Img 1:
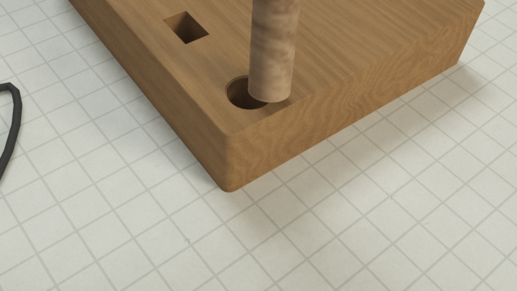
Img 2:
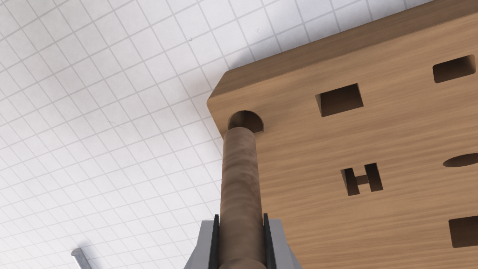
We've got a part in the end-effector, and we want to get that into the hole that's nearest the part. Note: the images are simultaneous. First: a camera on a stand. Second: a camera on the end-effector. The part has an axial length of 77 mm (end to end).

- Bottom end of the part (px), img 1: [269, 90]
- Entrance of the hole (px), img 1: [248, 91]
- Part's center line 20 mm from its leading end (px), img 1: [273, 44]
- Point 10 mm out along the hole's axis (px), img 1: [249, 73]
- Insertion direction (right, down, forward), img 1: [-0.05, 0.62, 0.78]
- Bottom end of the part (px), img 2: [239, 140]
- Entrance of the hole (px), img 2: [245, 126]
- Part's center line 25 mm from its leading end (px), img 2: [240, 171]
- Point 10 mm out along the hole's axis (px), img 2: [242, 136]
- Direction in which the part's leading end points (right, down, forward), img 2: [-0.01, -0.55, 0.83]
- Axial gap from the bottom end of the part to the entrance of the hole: 0.2 cm
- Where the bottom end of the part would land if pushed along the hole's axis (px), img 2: [240, 138]
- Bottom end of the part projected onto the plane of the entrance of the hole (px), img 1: [268, 94]

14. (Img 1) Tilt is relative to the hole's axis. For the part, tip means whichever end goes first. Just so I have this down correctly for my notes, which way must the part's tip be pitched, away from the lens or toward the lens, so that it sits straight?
Away

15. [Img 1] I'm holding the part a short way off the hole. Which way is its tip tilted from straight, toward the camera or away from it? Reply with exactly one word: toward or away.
toward

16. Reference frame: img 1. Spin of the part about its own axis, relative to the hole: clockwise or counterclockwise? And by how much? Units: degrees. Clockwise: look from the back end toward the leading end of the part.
9° counterclockwise

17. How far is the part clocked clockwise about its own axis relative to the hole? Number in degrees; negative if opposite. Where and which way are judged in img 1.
-9

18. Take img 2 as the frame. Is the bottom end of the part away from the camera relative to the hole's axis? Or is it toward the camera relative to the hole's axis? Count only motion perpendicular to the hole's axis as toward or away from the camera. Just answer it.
Away

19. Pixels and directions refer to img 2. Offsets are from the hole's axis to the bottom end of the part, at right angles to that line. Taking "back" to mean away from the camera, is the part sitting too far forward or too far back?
too far back

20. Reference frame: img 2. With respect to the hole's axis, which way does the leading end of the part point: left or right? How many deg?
12° left
